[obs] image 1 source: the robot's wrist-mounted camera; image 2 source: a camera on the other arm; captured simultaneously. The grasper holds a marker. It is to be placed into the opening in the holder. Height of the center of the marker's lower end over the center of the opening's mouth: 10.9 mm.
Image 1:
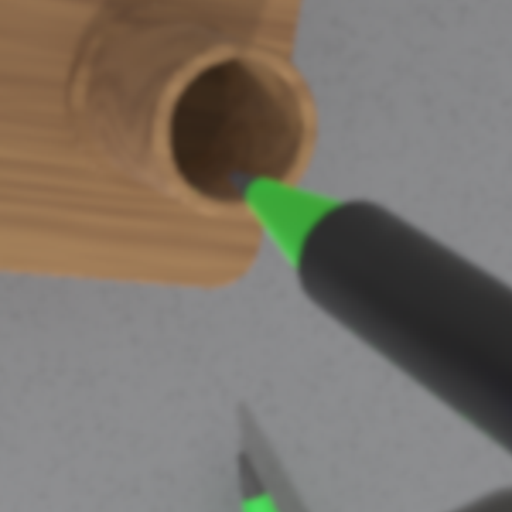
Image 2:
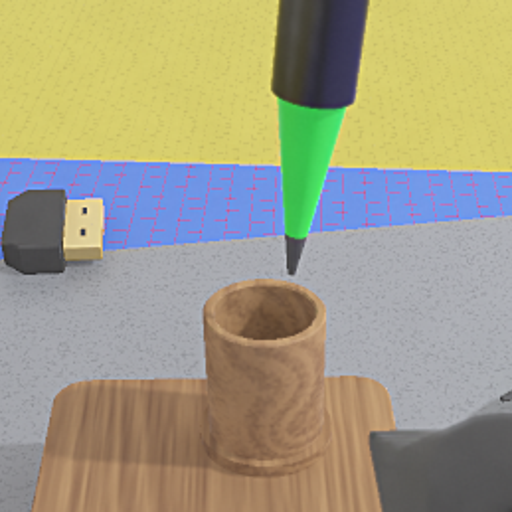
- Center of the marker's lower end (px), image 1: x=235, y=176
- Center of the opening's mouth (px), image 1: x=238, y=131
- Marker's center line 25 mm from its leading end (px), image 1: x=315, y=232
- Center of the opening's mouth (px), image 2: x=264, y=310
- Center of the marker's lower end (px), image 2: x=291, y=273
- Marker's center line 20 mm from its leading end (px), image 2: x=303, y=176
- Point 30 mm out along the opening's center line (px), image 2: x=263, y=171
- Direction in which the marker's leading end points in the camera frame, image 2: [-0.13, 0.76, 0.64]
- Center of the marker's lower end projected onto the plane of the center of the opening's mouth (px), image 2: x=290, y=321
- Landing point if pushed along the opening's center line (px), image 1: x=204, y=163
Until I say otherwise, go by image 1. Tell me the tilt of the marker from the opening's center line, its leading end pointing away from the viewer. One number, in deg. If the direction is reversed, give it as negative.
-3
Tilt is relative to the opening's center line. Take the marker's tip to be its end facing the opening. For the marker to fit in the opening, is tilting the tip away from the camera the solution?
Yes
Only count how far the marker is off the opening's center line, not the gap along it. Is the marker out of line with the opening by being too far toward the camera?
Yes
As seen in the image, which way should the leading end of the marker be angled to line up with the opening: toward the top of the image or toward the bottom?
bottom
